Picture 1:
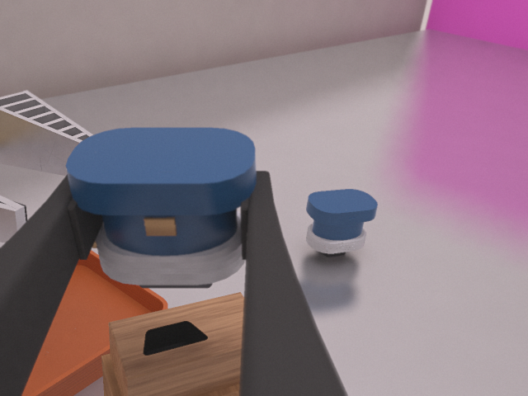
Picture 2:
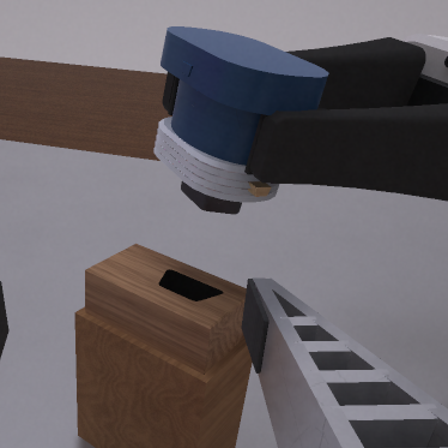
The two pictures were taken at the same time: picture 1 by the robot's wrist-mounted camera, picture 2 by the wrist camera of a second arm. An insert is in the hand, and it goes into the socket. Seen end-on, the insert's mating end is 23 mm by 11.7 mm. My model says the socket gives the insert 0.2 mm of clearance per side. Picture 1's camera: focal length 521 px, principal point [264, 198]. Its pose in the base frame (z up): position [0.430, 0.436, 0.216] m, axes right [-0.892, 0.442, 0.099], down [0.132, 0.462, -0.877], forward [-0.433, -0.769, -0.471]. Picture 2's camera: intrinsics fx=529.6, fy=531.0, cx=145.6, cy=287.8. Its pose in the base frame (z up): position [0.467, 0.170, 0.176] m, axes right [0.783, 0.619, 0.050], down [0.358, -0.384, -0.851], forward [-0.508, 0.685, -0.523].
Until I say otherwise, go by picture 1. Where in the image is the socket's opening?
[172, 336]

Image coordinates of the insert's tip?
[177, 276]

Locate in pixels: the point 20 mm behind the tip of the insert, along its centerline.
[171, 225]

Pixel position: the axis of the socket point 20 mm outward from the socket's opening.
[173, 291]

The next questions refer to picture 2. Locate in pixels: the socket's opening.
[186, 286]

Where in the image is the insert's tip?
[205, 198]

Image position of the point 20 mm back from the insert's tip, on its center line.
[221, 137]

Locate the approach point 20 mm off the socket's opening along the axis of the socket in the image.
[192, 233]

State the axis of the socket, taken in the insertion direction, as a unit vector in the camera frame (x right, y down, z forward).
[-0.05, 0.85, 0.52]

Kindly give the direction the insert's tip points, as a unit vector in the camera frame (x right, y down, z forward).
[-0.17, 0.81, 0.56]

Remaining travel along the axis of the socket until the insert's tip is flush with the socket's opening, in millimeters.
30 mm

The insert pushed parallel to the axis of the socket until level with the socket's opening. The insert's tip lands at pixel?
[196, 280]

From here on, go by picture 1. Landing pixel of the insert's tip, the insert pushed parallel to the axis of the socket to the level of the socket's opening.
[176, 346]

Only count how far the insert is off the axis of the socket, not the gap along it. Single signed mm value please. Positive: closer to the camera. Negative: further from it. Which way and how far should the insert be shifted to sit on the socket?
-5

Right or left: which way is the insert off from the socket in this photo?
It's off to the right.

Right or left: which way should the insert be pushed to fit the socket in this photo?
It should be pushed to the left.

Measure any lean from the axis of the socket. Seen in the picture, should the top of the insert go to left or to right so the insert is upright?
right

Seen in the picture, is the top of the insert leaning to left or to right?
left

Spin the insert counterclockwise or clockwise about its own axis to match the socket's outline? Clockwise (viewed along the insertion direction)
Counterclockwise

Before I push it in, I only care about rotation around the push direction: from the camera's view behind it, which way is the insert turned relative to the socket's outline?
Clockwise

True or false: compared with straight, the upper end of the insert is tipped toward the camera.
True

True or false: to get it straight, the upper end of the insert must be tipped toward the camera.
False
